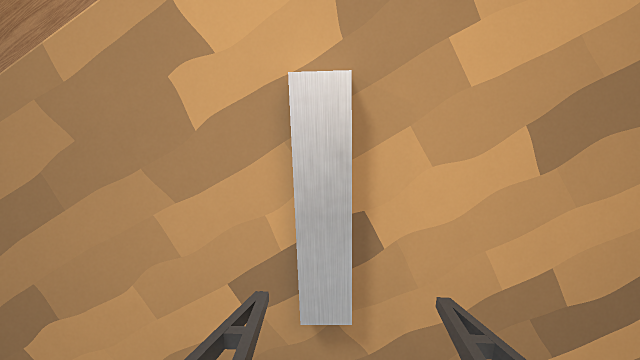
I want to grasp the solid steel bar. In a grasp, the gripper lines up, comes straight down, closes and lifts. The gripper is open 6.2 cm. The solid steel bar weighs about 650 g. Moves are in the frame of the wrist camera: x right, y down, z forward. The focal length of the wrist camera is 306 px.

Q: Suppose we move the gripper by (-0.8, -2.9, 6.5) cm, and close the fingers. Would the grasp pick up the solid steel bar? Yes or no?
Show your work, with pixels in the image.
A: Open fingertips: (273, 205) and (379, 207)
Their height above the table: 1.0 cm
Way in: clear.
The fingers overlap it by 0.8 cm from their tips.
Width at the pads: 3.1 cm
Once gripped, the pads press on it head-on.
Weight: about 650 g
Center of mass: (323, 206), 0.1 cm horizontally from the middle of where it's gripped
The pads can hold that.
Answer: Yes
